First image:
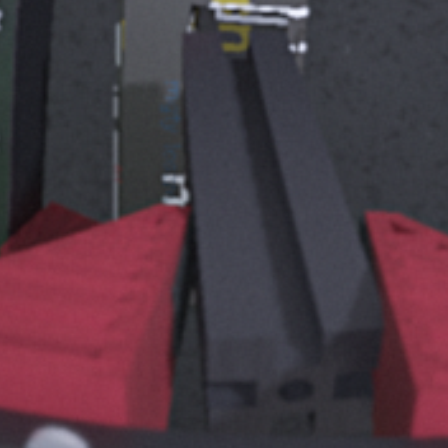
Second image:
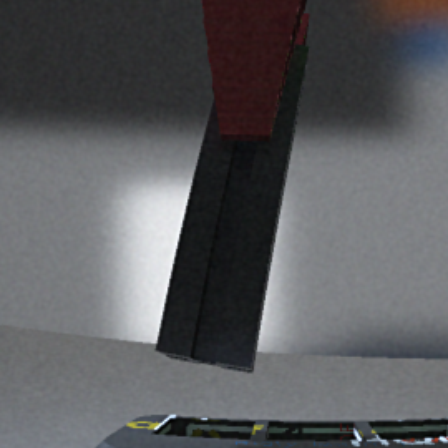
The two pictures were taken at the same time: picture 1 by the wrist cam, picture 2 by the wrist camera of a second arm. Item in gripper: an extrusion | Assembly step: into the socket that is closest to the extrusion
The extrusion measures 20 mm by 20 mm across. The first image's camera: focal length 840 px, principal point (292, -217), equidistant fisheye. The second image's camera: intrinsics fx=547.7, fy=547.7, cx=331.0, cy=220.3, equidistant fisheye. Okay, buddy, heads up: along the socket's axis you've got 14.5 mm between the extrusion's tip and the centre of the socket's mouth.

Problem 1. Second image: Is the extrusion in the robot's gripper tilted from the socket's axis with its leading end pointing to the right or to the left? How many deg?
9.0 deg left

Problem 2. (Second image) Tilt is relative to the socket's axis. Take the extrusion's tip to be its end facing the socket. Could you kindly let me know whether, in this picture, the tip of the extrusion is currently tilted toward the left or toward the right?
The tip is tilted toward the left.

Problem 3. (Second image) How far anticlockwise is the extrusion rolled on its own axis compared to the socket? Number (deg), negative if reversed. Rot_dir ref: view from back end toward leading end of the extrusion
1.6

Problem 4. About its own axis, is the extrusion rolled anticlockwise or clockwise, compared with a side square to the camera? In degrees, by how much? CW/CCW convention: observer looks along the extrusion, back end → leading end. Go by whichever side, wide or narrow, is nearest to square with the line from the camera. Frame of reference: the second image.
6.6 deg clockwise

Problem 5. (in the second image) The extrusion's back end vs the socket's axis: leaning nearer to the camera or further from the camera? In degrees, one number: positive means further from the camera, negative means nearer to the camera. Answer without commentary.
8.2

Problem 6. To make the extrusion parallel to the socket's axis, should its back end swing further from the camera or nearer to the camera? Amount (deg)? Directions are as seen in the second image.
8.2 deg nearer
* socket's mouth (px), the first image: (236, 54)
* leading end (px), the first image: (233, 77)
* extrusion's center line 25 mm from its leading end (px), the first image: (246, 147)
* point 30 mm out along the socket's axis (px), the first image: (225, 107)
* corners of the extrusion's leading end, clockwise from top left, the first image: (181, 32), (286, 31), (281, 119), (181, 121)
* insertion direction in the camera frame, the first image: [0.00, 0.00, 1.00]
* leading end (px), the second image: (207, 363)
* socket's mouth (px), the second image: (206, 427)
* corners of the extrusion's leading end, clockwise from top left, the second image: (155, 350), (250, 368), (253, 373), (171, 358)
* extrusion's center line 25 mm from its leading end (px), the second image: (227, 256)
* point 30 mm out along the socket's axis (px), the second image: (208, 293)
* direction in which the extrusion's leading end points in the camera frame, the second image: [-0.13, 0.93, -0.34]
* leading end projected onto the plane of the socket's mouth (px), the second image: (207, 427)
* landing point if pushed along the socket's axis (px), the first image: (237, 54)
